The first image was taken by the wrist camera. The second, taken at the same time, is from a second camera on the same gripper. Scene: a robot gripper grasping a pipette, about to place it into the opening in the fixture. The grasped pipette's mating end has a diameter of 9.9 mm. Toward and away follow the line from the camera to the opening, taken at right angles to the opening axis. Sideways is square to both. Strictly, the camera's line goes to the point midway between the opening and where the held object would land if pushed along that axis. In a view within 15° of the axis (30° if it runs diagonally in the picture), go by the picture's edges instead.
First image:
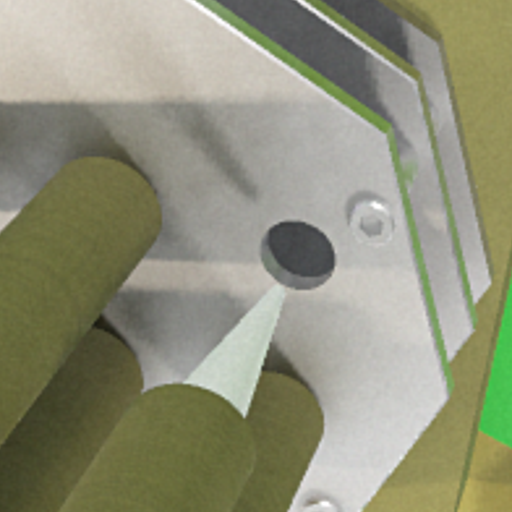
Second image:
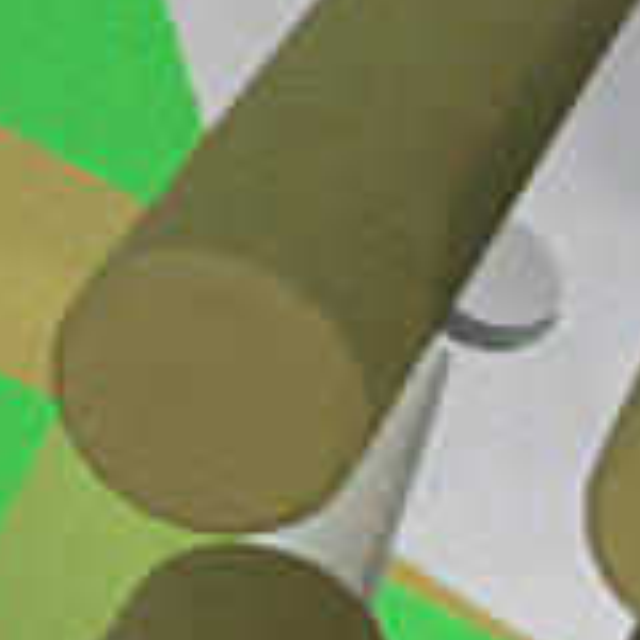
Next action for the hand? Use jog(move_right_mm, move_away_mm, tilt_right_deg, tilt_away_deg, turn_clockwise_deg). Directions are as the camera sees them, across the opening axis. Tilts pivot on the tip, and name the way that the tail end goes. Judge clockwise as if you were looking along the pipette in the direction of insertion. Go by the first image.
jog(-0.2, 0.1, 0, 0, 0)
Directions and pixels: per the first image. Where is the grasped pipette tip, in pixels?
[278, 291]
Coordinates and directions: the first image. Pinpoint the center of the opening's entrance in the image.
[297, 255]
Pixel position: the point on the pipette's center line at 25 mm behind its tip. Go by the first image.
[228, 375]
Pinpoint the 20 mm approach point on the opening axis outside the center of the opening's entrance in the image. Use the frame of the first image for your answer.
[262, 315]
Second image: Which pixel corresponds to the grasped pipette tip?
[438, 356]
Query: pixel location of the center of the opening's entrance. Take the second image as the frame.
[486, 281]
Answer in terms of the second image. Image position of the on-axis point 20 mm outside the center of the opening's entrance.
[413, 404]
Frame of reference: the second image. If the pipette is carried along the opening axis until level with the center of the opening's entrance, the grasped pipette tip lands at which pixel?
[482, 282]
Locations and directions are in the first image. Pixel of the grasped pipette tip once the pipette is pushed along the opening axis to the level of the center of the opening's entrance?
[299, 255]
